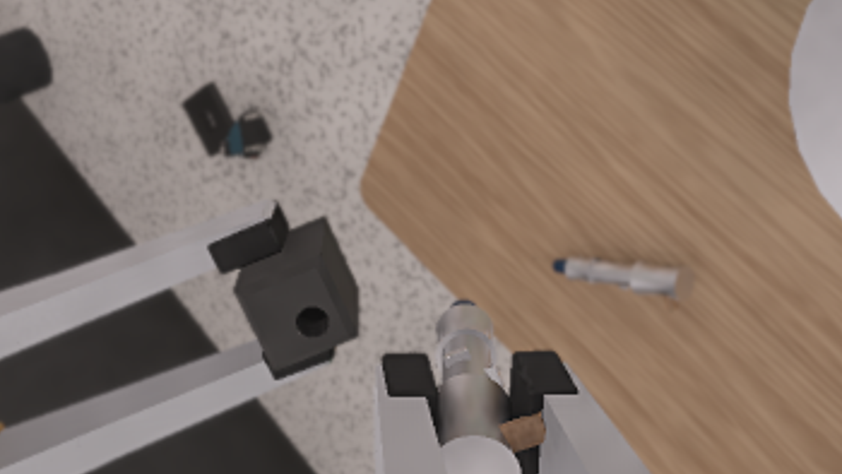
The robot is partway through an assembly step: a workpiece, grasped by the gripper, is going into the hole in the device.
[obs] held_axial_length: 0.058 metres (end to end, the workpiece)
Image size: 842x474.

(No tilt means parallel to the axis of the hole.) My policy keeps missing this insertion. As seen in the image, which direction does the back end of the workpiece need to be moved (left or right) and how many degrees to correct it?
Right, 4 degrees

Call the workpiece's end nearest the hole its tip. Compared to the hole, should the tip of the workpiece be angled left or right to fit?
Left.

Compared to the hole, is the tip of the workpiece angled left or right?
Right.

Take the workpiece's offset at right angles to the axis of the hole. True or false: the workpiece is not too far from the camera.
True

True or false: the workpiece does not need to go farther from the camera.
False

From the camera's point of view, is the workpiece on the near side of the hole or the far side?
The near side.

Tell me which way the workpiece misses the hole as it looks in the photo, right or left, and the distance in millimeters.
Right, 29.4 millimeters

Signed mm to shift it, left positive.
29.4 mm

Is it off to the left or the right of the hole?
right
